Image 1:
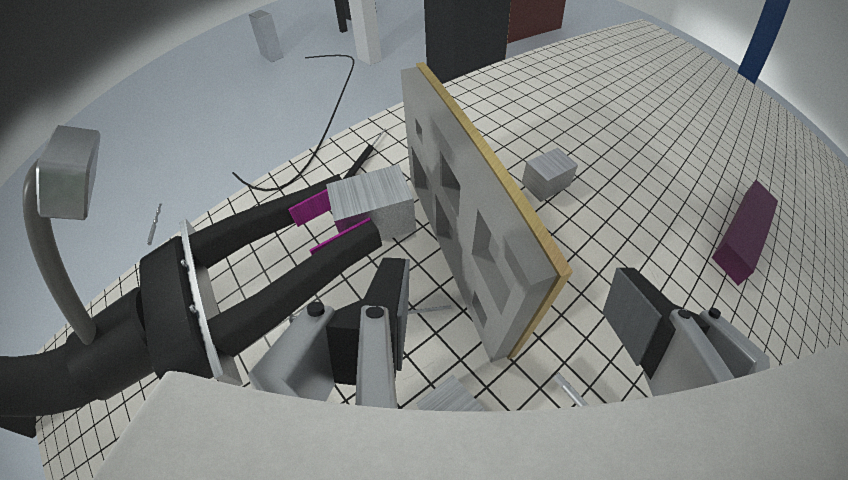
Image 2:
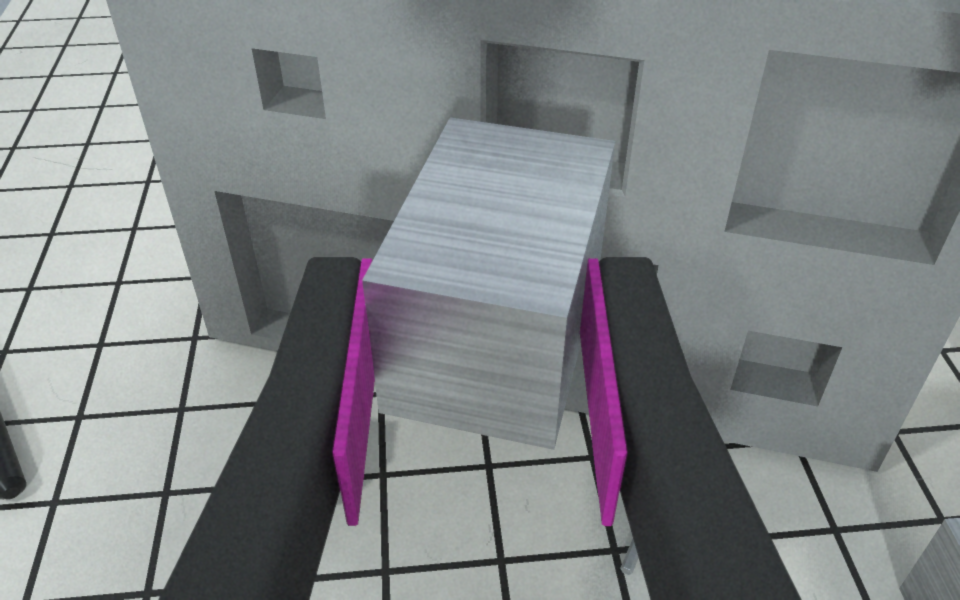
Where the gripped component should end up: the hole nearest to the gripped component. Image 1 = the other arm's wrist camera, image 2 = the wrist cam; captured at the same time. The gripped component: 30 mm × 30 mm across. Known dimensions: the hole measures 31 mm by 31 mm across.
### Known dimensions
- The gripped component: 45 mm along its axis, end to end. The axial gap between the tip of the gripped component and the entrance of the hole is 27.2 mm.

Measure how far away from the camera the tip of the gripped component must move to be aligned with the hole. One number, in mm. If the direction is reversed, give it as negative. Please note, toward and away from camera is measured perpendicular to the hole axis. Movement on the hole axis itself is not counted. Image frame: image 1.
0

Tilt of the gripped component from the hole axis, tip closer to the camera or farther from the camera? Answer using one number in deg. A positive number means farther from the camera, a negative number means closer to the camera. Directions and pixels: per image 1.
0
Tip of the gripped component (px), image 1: (407, 197)
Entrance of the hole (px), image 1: (449, 186)
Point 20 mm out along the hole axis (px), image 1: (418, 194)
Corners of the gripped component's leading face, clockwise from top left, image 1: (398, 164), (413, 198), (416, 230), (402, 196)
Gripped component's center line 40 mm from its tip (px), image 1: (344, 215)
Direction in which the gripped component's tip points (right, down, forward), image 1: [0.95, -0.28, 0.15]
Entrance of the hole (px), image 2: (555, 121)
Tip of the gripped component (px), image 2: (527, 197)
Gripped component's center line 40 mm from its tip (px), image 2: (472, 345)
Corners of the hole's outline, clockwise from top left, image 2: (485, 44), (638, 64), (621, 192), (484, 171)
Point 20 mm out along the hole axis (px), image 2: (535, 175)
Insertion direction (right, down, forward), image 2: [0.26, -0.67, 0.70]
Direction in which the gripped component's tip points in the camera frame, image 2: [0.26, -0.67, 0.70]
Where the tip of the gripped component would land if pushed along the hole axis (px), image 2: (555, 121)
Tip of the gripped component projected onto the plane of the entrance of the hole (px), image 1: (449, 186)
